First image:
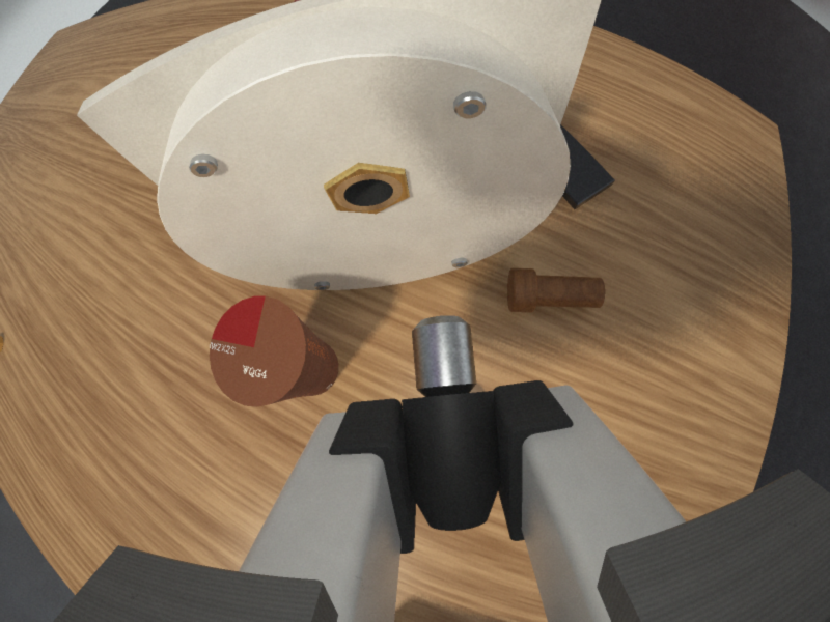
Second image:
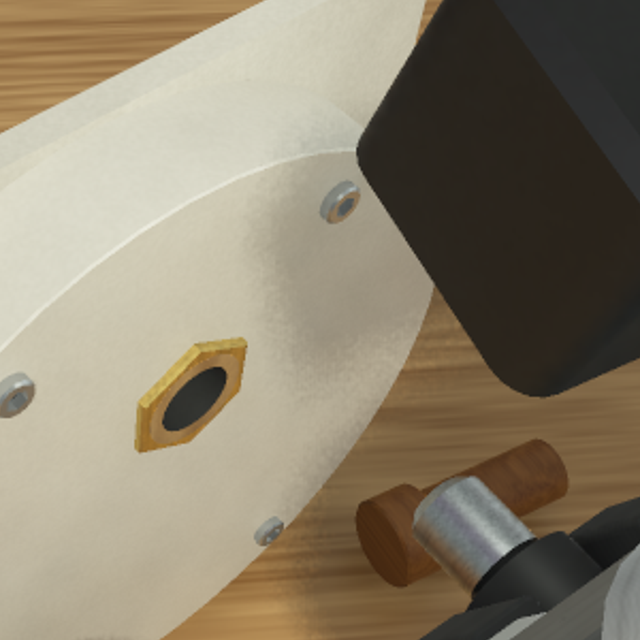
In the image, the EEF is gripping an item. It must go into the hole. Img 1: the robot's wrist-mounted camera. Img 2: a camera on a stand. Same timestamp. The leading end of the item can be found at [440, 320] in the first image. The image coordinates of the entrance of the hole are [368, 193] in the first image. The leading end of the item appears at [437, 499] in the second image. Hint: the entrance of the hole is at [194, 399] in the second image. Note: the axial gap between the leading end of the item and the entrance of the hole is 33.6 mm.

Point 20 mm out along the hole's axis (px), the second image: [293, 496]
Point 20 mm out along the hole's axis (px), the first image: [377, 272]
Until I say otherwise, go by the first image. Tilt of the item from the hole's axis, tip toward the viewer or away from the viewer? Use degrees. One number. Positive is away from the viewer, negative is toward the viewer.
0
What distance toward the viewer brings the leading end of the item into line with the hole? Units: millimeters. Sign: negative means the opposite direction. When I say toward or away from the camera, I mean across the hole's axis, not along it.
-6
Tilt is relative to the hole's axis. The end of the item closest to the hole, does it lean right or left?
It leans right.
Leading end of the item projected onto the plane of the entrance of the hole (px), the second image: [261, 335]
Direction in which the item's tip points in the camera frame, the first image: [-0.08, -0.97, 0.24]
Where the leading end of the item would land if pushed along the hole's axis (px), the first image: [414, 171]
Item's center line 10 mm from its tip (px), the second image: [491, 555]
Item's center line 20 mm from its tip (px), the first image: [450, 428]
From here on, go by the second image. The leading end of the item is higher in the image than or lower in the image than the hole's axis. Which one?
Higher
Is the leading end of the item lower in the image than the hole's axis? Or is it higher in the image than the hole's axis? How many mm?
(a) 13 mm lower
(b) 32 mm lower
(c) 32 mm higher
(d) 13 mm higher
d
